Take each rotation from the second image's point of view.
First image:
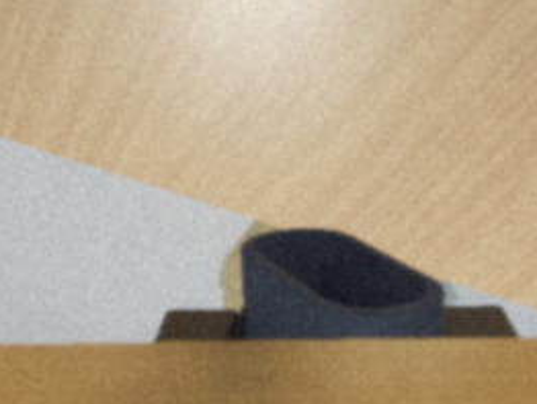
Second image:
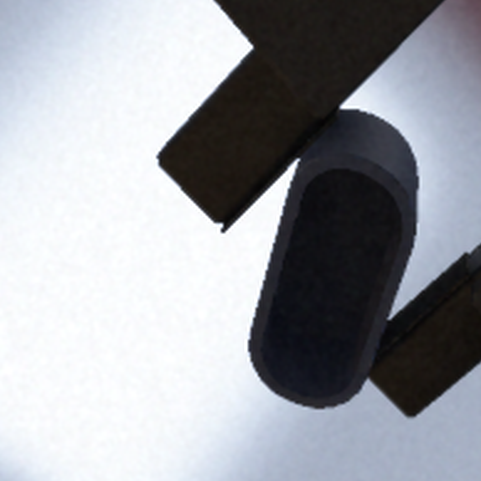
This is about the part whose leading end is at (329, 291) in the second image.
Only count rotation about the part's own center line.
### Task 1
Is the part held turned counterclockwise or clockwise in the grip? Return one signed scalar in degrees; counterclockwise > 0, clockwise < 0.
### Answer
27
